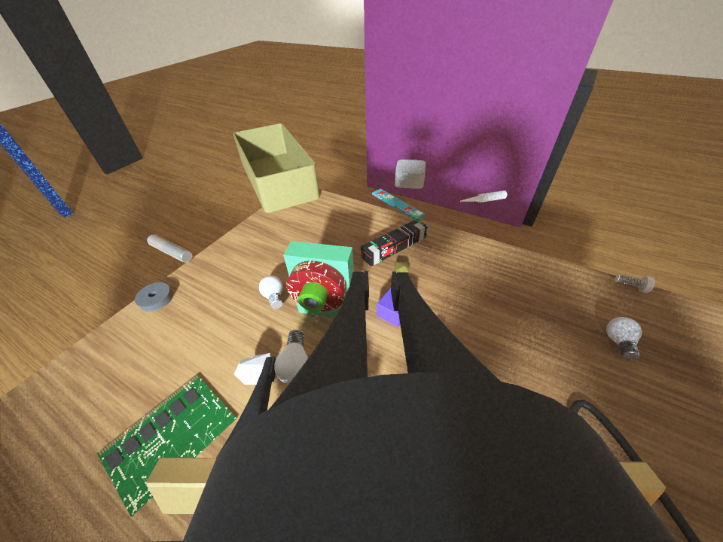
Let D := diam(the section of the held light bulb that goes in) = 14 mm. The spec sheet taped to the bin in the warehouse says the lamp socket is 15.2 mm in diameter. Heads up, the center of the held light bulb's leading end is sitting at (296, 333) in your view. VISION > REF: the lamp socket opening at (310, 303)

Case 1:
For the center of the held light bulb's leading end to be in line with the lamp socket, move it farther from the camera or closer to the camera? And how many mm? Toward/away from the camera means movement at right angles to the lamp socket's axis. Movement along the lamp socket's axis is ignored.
Farther, 0.5 mm
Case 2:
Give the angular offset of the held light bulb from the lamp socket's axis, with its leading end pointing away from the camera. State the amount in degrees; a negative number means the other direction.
+5
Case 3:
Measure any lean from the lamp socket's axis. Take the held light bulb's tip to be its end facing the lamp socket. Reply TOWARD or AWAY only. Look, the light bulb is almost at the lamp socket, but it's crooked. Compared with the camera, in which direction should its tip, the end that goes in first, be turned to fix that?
TOWARD
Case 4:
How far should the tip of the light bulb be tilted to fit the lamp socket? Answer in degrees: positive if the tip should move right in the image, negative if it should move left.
+11°
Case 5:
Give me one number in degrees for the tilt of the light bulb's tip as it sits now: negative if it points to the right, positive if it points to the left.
+11°
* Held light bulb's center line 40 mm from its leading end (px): (290, 376)
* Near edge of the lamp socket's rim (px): (312, 298)
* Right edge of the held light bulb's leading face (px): (304, 335)
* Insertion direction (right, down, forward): [0.19, -0.71, 0.68]
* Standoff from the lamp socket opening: 36.5 mm
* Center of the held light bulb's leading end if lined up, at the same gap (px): (298, 334)
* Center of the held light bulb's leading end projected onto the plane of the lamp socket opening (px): (309, 302)
